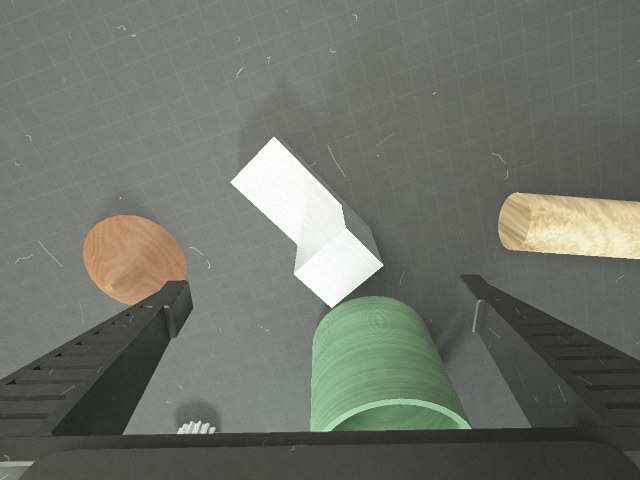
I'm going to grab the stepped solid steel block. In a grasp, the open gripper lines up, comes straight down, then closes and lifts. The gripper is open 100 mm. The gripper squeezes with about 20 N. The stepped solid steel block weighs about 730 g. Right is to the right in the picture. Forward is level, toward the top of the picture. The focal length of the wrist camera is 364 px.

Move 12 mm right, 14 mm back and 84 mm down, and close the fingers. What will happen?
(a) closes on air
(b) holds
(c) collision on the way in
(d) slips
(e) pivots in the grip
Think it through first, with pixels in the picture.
Open fingertips: (260, 242) and (425, 239)
Their height above the table: 20 mm
Way in: clear.
The fingers overlap it by 36 mm from their tips.
Width at the pads: 45 mm
Once gripped, the pads press on it head-on.
Weight: about 730 g
Center of mass: (317, 226), 14 mm horizontally from the middle of where it's gripped
The pads can hold that.
Answer: b

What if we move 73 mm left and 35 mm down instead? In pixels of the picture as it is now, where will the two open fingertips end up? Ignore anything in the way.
(59, 256) and (273, 252)

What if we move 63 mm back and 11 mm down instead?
(216, 398) and (429, 394)
